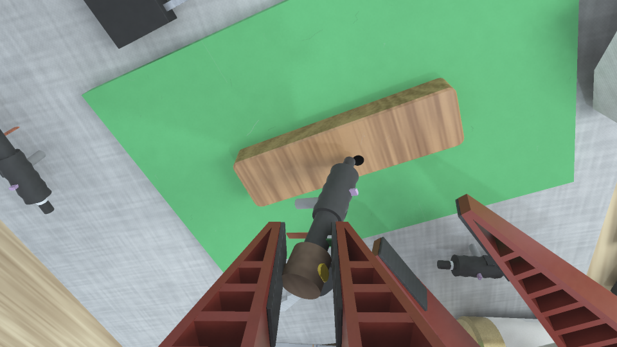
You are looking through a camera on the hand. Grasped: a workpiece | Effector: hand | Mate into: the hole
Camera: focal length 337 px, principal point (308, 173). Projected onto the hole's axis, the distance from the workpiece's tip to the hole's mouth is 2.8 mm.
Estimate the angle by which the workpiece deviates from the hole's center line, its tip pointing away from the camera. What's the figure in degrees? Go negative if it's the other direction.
-4.5
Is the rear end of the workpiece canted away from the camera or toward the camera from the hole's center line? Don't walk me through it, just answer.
Away
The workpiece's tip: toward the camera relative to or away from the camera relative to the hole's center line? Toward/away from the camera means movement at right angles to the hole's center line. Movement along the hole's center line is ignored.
Toward
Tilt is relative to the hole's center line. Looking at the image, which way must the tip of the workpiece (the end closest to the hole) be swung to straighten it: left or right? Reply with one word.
left
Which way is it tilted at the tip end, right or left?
right
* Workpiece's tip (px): (349, 160)
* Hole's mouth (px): (358, 160)
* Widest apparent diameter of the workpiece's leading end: 11 px
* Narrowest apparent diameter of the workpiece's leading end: 8 px
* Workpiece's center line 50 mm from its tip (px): (309, 263)
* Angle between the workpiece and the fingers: 24.2°
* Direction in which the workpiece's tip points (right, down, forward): [0.33, -0.64, 0.70]
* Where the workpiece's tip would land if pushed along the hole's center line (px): (349, 157)
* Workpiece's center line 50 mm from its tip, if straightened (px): (364, 254)
